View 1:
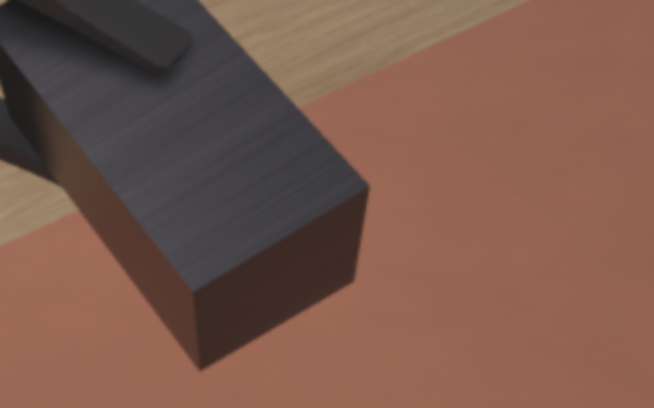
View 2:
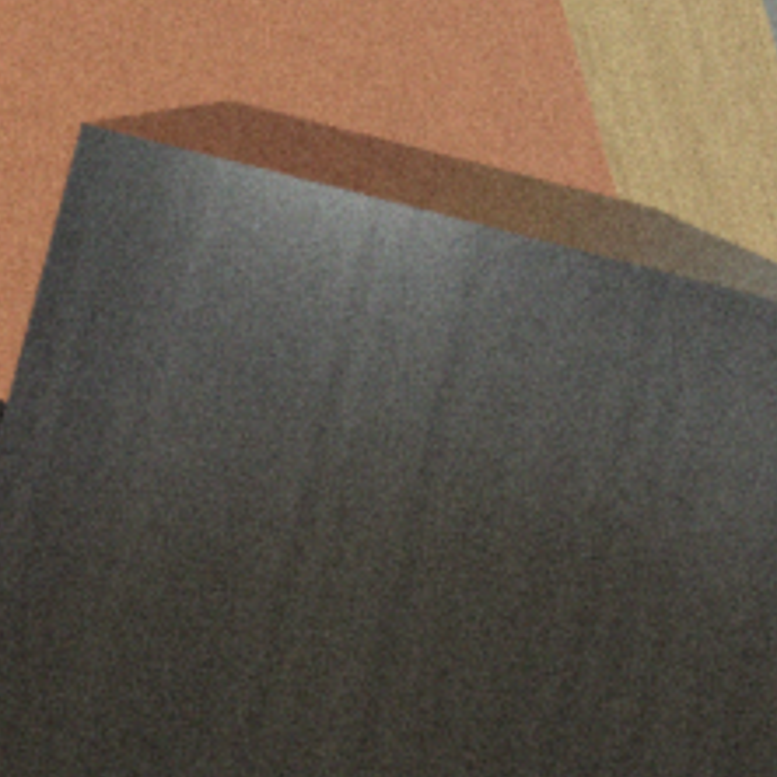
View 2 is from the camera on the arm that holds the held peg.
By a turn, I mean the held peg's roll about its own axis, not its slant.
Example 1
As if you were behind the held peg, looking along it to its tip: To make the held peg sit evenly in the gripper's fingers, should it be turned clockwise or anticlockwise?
Anticlockwise
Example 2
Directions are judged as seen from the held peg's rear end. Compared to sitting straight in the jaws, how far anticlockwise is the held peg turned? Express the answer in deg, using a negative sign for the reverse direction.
-16
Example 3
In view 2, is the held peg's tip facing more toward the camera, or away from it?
Away
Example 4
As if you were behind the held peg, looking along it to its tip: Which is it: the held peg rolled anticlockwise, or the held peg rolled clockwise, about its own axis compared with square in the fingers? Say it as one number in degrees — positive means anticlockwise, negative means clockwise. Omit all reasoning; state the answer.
-16
